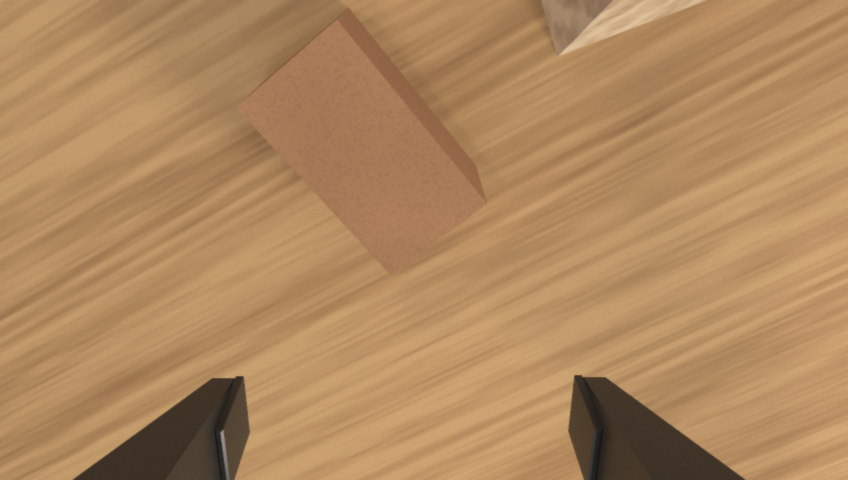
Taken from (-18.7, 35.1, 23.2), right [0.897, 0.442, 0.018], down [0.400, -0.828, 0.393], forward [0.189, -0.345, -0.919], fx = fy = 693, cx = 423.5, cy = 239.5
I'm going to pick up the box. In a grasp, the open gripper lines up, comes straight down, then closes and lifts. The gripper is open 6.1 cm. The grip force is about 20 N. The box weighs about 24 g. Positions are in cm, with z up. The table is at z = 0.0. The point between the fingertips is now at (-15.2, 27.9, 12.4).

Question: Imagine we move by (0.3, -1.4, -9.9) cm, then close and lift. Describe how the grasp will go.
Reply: It slips out as the fingers close.
